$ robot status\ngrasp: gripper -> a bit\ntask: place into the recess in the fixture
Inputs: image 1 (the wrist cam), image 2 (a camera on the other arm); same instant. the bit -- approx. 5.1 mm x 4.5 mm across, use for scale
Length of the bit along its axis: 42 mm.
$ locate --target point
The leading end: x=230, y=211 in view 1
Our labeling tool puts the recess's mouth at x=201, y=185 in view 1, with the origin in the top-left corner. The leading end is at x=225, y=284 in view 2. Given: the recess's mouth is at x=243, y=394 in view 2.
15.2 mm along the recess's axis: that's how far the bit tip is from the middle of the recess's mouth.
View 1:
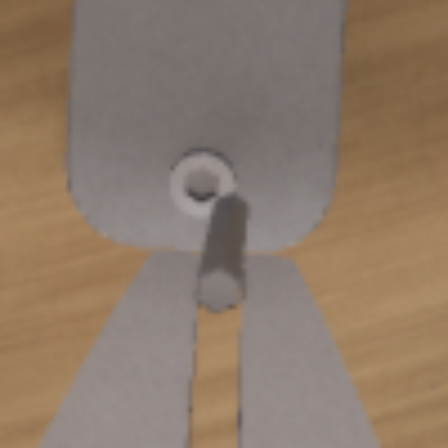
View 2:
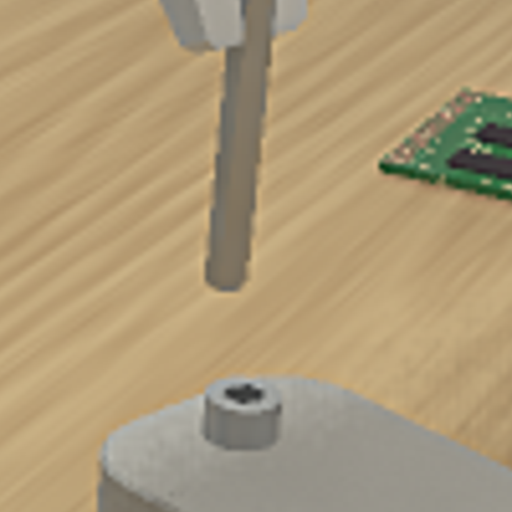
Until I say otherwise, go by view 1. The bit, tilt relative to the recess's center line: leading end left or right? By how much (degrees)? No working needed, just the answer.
1° right
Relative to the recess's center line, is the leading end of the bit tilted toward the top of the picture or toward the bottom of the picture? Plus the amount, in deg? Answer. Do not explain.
0°
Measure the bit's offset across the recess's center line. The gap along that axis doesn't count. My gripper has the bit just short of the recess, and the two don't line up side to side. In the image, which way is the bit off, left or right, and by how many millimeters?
Right, 4 mm
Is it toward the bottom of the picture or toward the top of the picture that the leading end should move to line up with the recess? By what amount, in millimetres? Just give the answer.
1 mm up
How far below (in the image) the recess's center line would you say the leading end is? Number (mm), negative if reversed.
1
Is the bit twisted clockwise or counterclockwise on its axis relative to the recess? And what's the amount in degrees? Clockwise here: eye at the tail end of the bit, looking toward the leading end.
Unclear from this view: probably between 7° clockwise and 23° counterclockwise. I'd look again from closer, or from another side.
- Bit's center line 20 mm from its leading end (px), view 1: x=225, y=244
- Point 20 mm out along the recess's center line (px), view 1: x=197, y=211
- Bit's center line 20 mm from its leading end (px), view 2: x=242, y=118
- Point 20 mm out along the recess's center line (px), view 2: x=258, y=239
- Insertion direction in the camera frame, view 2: [-0.05, 0.87, 0.50]
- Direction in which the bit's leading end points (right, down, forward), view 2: [-0.07, 0.88, 0.48]
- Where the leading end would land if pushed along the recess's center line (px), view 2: x=215, y=401
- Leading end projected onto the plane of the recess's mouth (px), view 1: x=231, y=191
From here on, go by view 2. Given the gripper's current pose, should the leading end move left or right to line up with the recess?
Right
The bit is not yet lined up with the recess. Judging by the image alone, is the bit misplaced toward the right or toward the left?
Toward the left
